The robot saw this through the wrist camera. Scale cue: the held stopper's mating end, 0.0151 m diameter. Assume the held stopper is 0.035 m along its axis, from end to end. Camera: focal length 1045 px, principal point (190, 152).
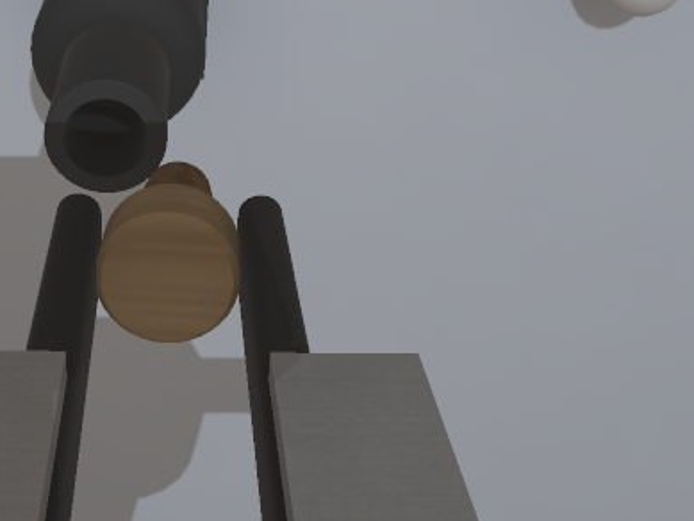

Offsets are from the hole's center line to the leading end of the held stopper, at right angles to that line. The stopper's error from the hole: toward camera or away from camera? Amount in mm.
Away from camera, 5.2 mm.

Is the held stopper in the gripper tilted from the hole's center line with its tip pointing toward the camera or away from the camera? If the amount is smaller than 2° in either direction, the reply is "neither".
Away

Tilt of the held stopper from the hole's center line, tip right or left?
Right

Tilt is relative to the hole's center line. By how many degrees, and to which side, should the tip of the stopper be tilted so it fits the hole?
3° to the left
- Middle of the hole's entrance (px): (105, 138)
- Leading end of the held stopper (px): (178, 192)
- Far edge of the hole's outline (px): (103, 176)
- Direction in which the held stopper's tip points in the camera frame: [0.04, -0.34, 0.94]
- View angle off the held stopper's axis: 22°
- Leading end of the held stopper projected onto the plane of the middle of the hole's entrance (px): (178, 169)
